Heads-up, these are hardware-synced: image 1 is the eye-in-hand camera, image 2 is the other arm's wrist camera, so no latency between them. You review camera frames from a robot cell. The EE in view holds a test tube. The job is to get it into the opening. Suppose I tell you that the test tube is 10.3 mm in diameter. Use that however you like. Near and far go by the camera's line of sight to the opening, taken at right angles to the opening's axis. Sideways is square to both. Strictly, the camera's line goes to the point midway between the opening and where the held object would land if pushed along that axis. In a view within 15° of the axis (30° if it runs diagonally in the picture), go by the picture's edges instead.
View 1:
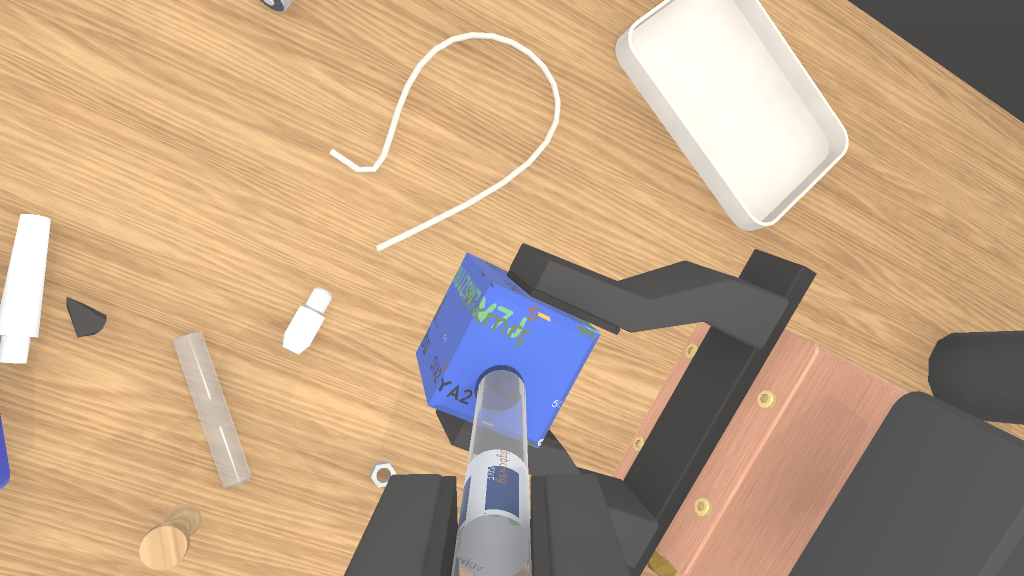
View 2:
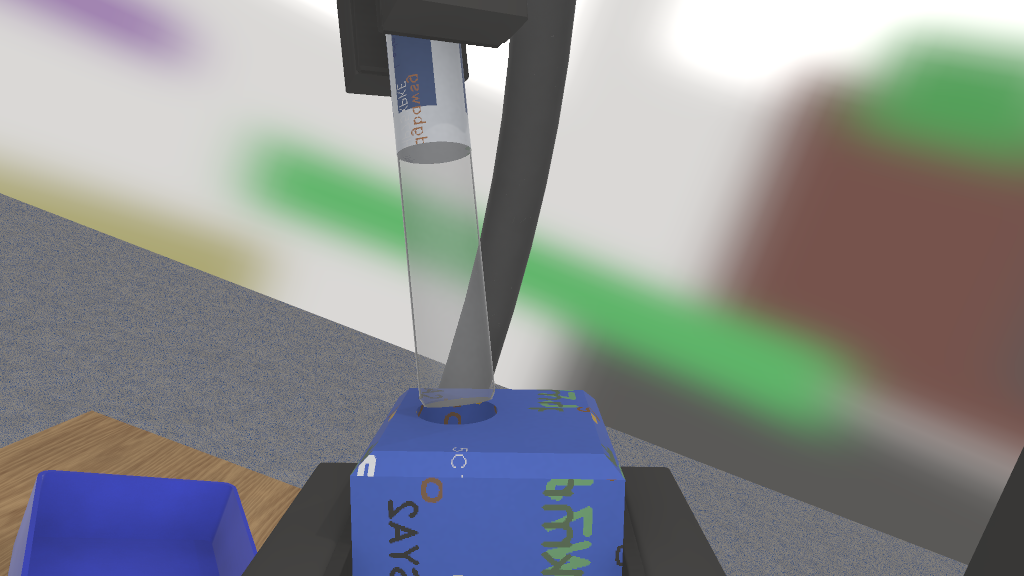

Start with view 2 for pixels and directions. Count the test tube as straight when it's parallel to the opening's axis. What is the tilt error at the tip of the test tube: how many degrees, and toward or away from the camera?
12° toward the camera
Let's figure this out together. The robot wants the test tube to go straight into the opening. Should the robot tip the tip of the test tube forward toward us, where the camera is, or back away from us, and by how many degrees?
Back away from us, 12 degrees.
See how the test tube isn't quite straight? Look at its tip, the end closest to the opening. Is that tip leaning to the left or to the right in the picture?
Right
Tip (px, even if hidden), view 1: (501, 390)
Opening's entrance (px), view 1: (499, 388)
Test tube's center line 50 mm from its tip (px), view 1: (493, 539)
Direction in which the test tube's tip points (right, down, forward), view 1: [0.01, -0.26, 0.97]
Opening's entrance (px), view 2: (457, 410)
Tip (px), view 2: (458, 402)
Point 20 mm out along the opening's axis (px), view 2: (456, 263)
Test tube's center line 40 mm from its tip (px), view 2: (430, 114)
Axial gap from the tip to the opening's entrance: 1.2 mm
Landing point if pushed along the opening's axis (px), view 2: (458, 410)
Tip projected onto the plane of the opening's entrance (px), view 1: (500, 388)
